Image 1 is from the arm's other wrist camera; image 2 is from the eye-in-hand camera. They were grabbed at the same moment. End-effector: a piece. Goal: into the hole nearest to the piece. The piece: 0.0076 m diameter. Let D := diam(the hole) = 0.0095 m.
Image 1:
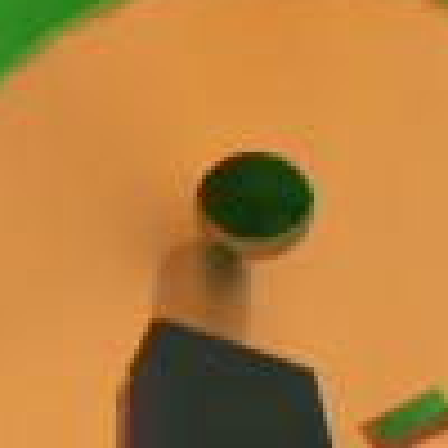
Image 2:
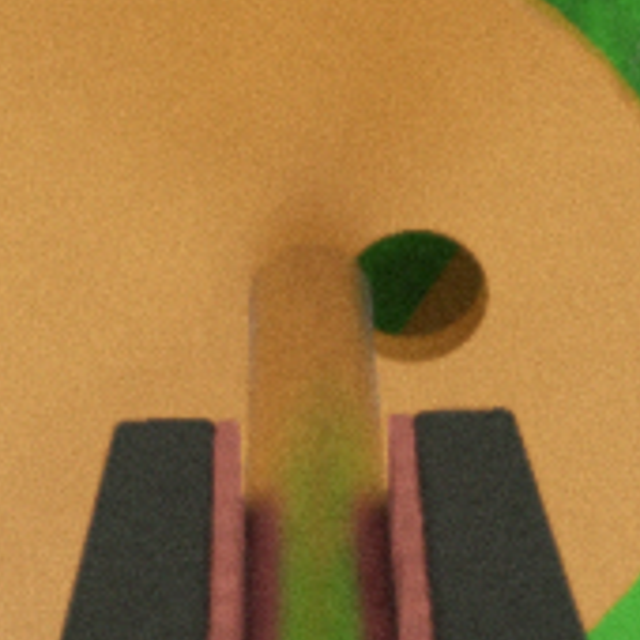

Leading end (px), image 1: [204, 282]
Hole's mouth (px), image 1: [253, 207]
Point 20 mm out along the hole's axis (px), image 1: [242, 345]
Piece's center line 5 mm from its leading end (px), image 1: [200, 315]
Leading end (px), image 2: [310, 299]
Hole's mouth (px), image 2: [414, 297]
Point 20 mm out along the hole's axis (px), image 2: [434, 464]
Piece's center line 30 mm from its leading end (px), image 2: [318, 574]
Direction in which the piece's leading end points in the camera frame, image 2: [0.00, -0.58, 0.81]
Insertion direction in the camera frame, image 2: [0.00, -0.58, 0.81]
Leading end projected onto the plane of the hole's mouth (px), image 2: [309, 283]
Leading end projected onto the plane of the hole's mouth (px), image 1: [205, 269]
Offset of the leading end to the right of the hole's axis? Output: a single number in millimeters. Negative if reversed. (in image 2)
-6.5
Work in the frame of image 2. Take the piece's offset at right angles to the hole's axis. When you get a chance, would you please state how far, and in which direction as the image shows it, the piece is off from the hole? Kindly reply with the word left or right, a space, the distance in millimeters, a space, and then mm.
left 6.5 mm
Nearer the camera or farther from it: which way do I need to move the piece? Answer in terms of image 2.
Farther from it.
